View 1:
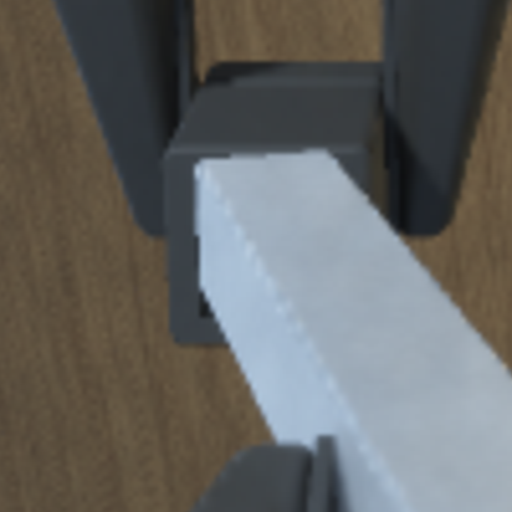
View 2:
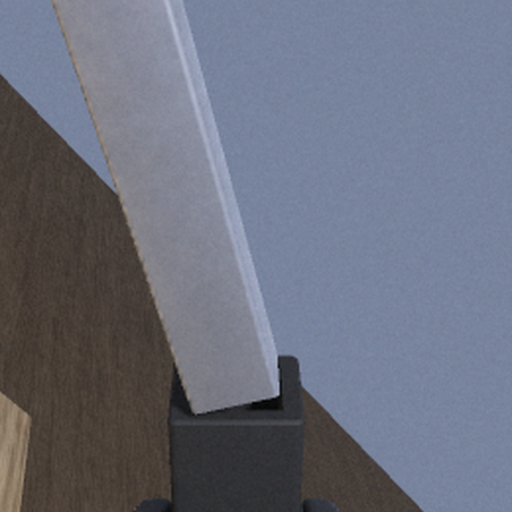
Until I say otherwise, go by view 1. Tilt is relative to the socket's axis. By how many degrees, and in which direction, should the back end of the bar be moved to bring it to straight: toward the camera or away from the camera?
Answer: 5°, away from the camera
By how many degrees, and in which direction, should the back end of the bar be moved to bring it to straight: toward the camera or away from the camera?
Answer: 5°, away from the camera
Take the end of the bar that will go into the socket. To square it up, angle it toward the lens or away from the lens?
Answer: Toward the lens
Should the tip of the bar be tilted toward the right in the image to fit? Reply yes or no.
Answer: yes
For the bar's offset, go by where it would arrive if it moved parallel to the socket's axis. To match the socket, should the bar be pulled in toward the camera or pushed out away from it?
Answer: Pushed out
